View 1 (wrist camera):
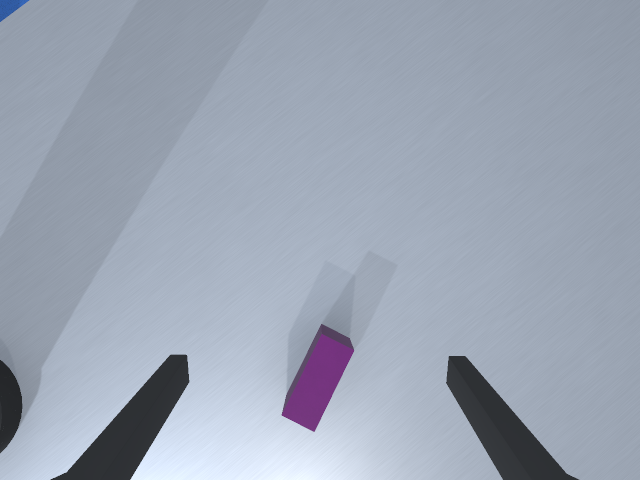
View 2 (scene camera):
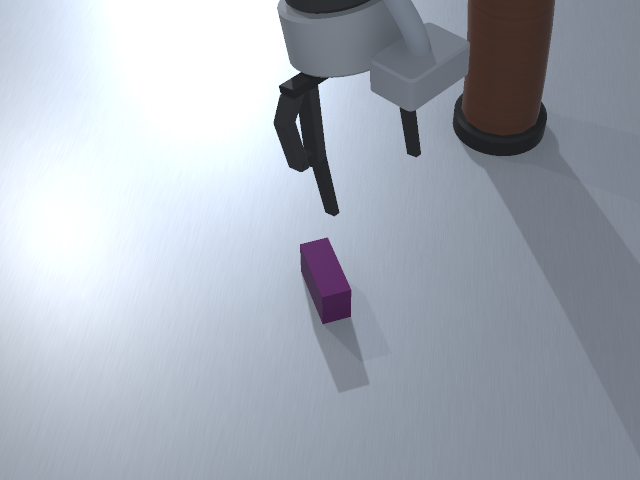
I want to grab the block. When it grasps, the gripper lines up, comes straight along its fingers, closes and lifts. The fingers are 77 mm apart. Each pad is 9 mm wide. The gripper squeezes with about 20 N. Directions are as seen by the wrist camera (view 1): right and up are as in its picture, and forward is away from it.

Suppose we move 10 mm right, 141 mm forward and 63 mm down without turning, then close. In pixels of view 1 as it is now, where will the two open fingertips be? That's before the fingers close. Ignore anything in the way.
(279, 383) and (387, 383)

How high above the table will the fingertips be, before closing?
22 mm

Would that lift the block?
Yes

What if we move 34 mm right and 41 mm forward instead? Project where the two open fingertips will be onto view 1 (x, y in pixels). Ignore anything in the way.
(307, 332) and (492, 333)

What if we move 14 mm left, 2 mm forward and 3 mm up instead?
(144, 357) and (398, 358)

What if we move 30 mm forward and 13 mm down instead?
(218, 374) and (418, 375)
